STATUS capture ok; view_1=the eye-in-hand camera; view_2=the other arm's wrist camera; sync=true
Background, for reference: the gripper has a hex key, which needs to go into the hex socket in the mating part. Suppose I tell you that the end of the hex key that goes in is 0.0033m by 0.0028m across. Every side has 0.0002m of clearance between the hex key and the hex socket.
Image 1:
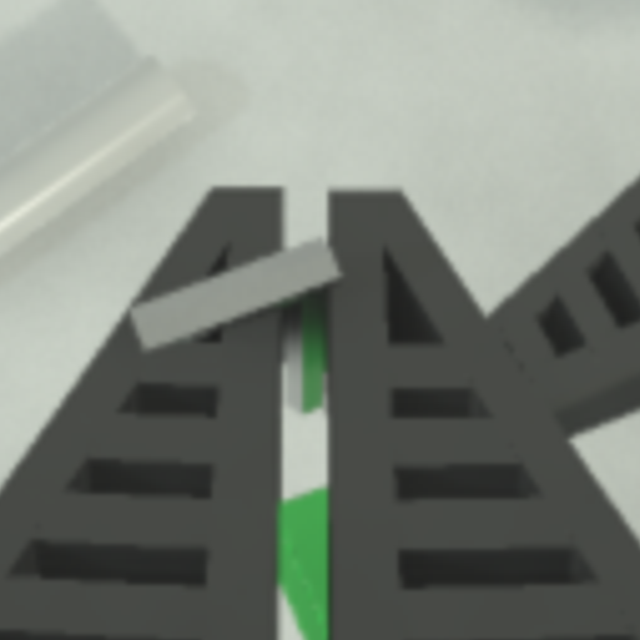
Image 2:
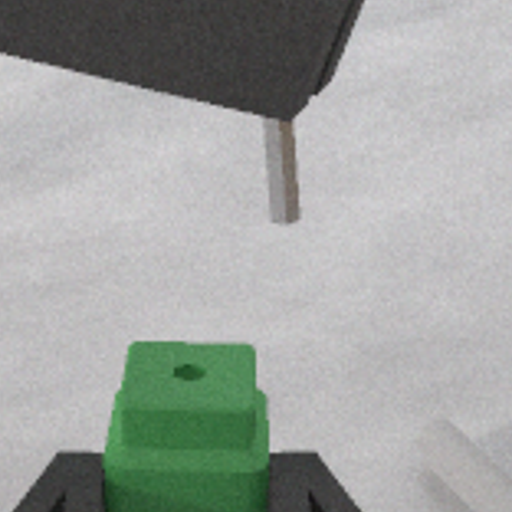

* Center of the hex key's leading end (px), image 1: (304, 396)
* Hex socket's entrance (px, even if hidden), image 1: (381, 543)
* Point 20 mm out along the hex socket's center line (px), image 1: (375, 475)
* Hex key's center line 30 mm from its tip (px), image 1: (305, 274)
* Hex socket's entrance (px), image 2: (189, 372)
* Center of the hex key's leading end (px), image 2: (285, 219)
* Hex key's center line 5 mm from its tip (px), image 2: (281, 172)
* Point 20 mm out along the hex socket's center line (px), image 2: (191, 189)
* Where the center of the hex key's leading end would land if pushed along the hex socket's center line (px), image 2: (279, 364)
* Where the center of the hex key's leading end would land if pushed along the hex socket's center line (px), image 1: (316, 458)
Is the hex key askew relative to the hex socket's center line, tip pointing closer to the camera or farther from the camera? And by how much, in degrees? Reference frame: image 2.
Farther, 2 deg
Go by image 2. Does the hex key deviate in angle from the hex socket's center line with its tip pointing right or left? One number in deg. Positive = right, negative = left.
6
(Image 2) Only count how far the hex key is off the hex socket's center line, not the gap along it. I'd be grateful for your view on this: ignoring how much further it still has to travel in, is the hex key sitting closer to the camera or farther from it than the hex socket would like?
farther
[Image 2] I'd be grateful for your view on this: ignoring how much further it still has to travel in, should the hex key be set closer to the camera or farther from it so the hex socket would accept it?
closer
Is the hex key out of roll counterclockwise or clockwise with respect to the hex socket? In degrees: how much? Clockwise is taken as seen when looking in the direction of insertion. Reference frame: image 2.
Hard to tell from this view: somewhere between 7 deg clockwise and 23 deg counterclockwise. I'd look again from closer, or from another side.
